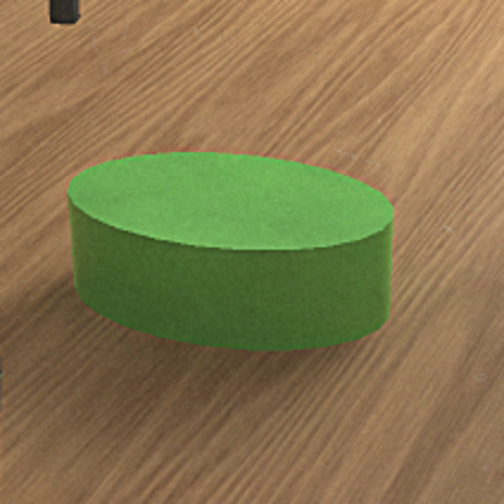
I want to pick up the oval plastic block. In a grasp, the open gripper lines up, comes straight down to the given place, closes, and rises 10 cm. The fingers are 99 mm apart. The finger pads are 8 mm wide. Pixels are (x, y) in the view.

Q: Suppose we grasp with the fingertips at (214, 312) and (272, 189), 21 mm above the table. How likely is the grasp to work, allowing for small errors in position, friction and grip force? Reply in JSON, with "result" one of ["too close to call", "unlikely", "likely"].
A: {"result": "likely"}
